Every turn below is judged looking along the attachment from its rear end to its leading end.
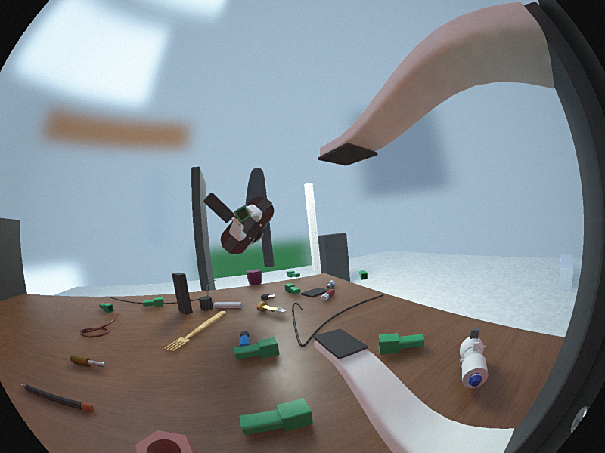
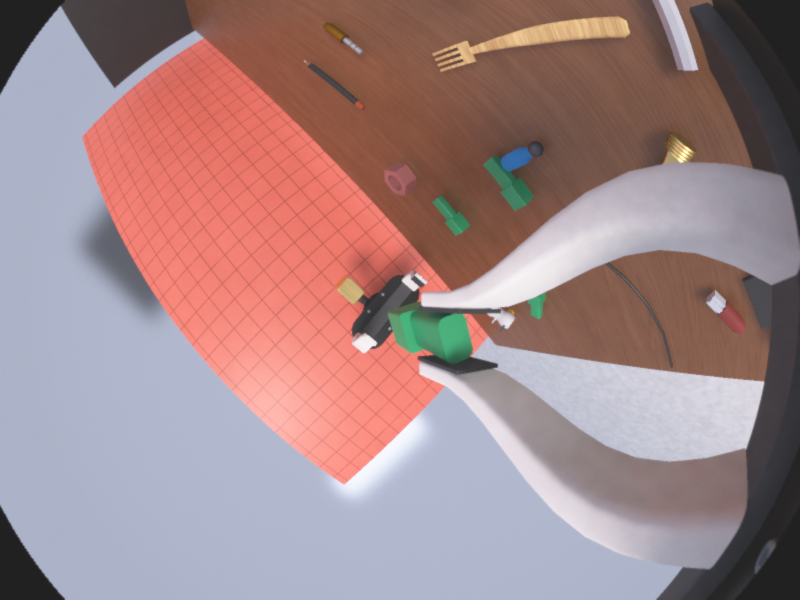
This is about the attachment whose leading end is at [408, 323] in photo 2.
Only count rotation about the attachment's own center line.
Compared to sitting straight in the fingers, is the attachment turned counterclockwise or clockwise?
Counterclockwise
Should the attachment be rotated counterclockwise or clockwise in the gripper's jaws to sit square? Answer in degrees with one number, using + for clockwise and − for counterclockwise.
18
